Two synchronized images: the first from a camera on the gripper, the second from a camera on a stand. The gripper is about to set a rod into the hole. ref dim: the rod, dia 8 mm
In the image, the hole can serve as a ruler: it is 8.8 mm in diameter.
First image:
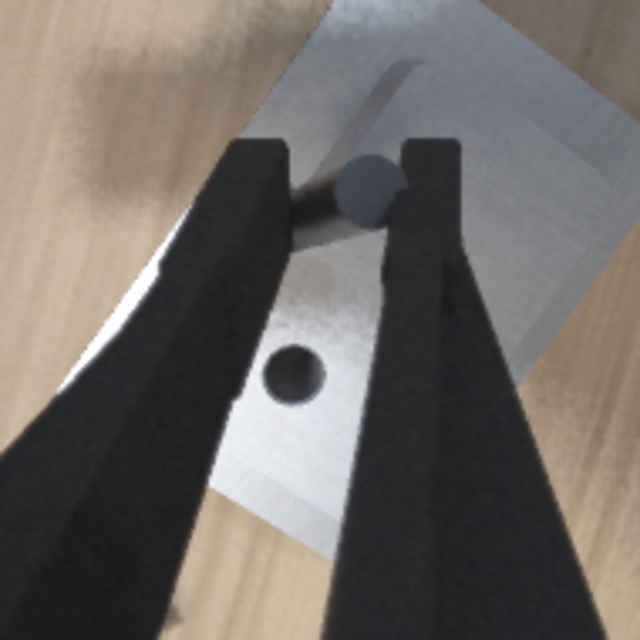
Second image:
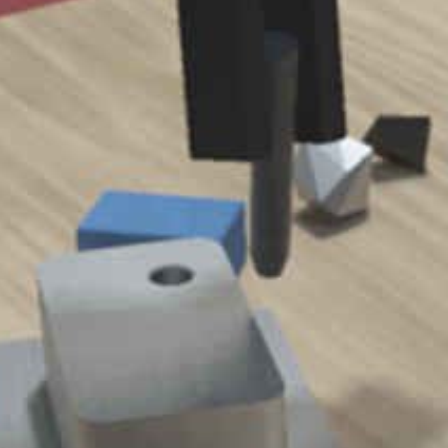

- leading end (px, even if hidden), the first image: (271, 229)
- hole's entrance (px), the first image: (293, 375)
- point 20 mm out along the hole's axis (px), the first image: (301, 412)
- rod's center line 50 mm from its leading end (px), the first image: (361, 196)
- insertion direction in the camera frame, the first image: [-0.19, -0.12, 0.97]
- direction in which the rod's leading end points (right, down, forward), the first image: [-0.34, 0.09, 0.94]
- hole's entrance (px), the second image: (170, 275)
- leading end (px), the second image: (269, 269)
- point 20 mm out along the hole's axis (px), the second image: (165, 187)
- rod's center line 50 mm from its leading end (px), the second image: (274, 65)
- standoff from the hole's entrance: 8 mm
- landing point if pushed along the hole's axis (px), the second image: (270, 304)
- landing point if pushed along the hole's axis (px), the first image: (269, 222)

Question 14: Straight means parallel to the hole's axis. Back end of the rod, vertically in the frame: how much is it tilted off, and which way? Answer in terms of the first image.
12°, up

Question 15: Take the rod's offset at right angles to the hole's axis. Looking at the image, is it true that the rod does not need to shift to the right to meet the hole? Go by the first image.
No

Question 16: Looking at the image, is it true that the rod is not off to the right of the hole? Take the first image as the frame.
Yes

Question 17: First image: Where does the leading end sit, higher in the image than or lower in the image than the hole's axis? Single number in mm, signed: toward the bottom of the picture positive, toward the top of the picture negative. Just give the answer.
-24

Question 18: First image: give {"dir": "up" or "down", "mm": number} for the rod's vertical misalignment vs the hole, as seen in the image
{"dir": "up", "mm": 24}
